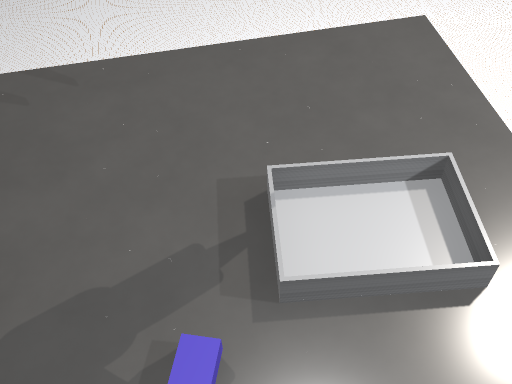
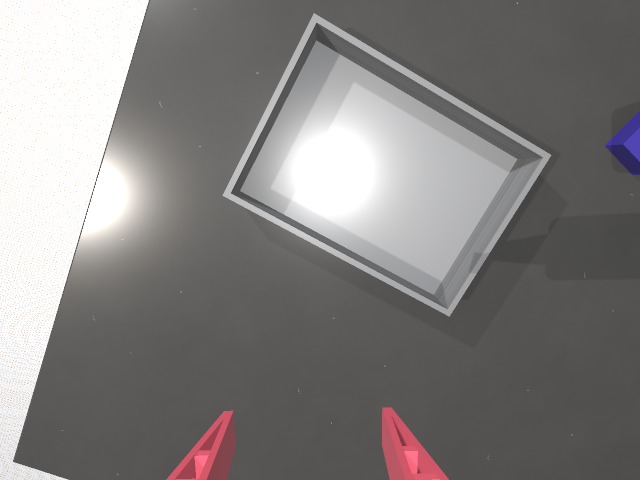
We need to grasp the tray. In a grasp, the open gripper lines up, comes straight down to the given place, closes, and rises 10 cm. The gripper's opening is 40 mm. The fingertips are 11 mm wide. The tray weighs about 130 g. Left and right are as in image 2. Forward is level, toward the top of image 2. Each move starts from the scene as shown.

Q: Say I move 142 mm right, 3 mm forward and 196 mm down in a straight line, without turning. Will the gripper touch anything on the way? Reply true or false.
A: true

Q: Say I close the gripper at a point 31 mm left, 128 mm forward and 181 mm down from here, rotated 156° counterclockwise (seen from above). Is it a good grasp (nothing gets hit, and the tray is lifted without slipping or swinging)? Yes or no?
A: Yes

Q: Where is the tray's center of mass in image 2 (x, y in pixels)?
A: (380, 175)

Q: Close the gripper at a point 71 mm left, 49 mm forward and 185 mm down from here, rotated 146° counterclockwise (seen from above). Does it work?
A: No

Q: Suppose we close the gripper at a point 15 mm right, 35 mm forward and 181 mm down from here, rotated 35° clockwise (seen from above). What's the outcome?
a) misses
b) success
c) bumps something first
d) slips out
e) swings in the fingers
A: a

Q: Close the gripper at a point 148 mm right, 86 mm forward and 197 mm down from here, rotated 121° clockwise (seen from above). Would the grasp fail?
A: No.

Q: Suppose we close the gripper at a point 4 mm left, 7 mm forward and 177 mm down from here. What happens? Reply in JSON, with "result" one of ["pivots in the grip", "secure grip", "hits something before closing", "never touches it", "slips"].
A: {"result": "hits something before closing"}

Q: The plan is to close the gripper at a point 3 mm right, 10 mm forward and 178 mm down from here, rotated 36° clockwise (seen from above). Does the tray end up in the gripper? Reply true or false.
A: false
